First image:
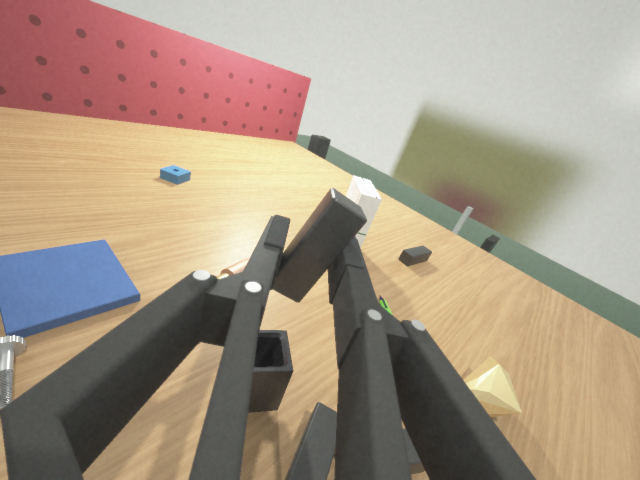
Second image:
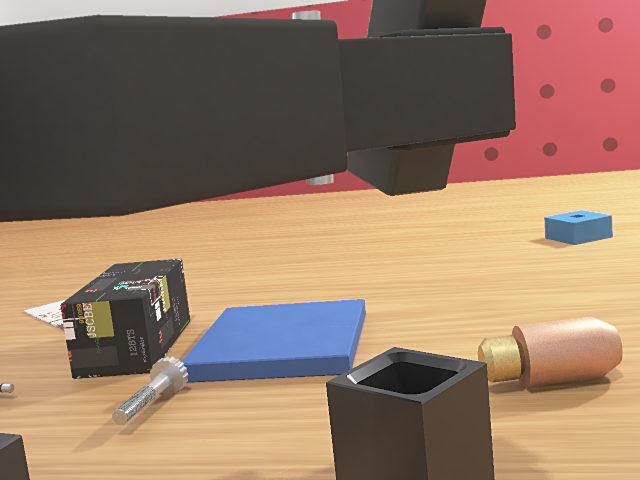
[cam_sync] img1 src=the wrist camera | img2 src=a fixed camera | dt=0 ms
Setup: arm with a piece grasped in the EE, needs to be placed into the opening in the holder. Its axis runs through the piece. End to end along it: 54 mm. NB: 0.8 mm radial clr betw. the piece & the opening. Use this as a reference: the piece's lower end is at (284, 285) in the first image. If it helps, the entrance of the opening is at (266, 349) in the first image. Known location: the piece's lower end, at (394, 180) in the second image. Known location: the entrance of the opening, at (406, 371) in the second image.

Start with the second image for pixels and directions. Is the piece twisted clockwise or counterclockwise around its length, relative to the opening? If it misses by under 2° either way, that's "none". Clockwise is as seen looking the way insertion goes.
clockwise
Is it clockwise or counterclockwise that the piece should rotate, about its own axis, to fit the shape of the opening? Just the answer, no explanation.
counterclockwise
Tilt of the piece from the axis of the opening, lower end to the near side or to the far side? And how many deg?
far side, 12.0°
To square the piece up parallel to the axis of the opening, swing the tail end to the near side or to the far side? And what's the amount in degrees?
far side, 12.0°
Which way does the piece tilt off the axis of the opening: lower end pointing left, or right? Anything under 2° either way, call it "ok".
left
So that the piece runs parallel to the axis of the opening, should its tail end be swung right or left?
left
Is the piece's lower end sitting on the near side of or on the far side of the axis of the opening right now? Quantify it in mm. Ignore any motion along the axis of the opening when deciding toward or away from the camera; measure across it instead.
far side, 1.7 mm
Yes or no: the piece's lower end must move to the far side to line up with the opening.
no
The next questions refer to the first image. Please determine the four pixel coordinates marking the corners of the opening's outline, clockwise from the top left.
(248, 334), (281, 335), (285, 364), (249, 365)
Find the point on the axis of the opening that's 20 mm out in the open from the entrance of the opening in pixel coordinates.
(273, 325)
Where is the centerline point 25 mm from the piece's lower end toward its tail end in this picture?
(312, 249)
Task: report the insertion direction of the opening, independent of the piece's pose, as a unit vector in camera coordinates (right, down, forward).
[-0.29, 0.83, 0.47]
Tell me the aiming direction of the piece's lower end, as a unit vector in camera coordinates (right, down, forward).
[-0.58, 0.74, 0.34]
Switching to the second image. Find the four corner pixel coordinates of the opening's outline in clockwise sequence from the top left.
(349, 378), (397, 353), (462, 364), (416, 392)
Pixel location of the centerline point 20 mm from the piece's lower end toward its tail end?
(410, 99)
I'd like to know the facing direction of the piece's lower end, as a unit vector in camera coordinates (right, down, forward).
[-0.14, 0.91, 0.39]
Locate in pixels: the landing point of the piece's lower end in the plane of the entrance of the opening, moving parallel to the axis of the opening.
(411, 368)
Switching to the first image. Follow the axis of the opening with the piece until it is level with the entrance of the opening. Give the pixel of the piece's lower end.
(266, 346)
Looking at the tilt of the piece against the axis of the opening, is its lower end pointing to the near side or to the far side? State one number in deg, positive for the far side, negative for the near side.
-5.9
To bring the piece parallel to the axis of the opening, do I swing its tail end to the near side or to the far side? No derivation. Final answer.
near side
